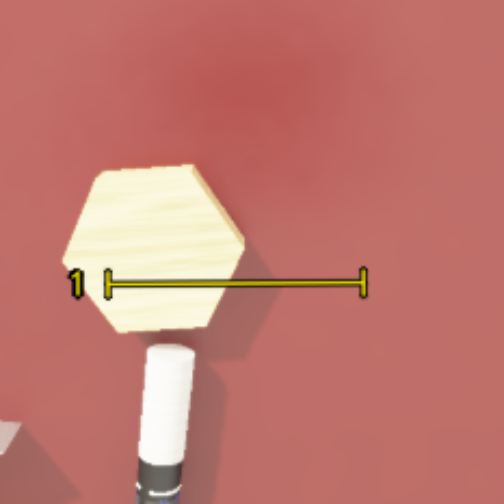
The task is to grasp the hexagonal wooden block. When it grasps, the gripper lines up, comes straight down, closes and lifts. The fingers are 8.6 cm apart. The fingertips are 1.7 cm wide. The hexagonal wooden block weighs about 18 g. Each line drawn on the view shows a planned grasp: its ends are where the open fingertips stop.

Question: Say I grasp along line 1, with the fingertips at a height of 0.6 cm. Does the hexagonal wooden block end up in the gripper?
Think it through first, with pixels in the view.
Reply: Open fingertips: (108, 284) and (363, 282)
Way in: a finger hits the hexagonal wooden block at (105, 315).
Answer: No
